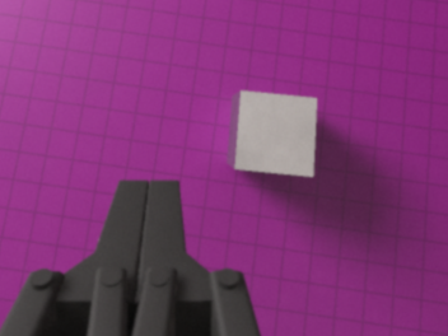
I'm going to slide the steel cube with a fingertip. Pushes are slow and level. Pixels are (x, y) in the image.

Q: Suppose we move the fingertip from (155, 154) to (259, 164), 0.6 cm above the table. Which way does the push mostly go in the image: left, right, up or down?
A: right

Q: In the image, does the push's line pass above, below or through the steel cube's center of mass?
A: Below it

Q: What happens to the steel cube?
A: It slides, and turns counterclockwise by about 40° (seen from above).
